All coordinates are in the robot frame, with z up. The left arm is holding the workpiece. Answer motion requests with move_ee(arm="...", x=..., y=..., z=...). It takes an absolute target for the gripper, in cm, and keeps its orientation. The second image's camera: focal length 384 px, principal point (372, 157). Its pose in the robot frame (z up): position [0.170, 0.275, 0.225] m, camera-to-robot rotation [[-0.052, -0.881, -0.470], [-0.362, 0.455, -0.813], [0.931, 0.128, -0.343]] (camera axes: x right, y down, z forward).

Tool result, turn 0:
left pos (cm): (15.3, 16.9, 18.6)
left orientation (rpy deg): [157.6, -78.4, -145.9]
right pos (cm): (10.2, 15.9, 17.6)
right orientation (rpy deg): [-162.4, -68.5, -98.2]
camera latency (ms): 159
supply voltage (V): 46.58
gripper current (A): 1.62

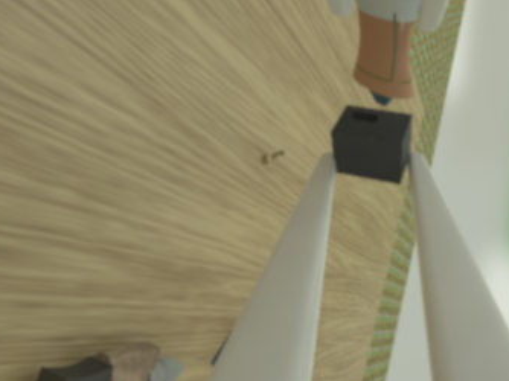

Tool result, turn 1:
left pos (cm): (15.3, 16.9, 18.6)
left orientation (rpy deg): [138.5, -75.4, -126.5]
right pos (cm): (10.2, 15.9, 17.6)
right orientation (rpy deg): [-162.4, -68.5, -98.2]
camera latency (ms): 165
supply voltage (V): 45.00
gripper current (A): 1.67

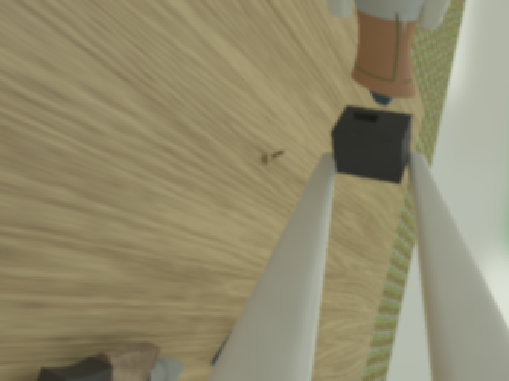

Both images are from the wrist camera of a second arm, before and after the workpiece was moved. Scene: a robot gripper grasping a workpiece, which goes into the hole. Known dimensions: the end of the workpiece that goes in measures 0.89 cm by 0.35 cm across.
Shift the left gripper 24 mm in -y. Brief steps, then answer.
Now at (15.3, 16.9, 18.6)
Move by (0.0, -2.4, 0.0)
x: 15.3 + 0.0 = 15.3
y: 16.9 - 2.4 = 14.5
z: 18.6 + 0.0 = 18.6
=> move_ee(arm="left", x=15.3, y=14.5, z=18.6)
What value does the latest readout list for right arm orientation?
[-162.4, -68.5, -98.2]
